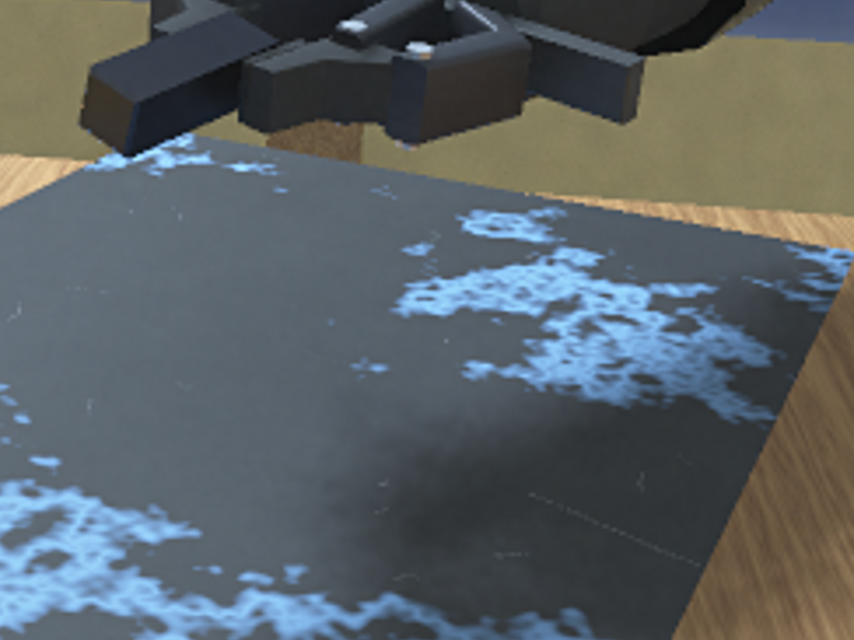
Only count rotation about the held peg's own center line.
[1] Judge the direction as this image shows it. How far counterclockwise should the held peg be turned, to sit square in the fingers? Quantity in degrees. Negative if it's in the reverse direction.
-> 12.0
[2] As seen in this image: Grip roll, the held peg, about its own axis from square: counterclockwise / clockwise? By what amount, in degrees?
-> 12.0 degrees clockwise
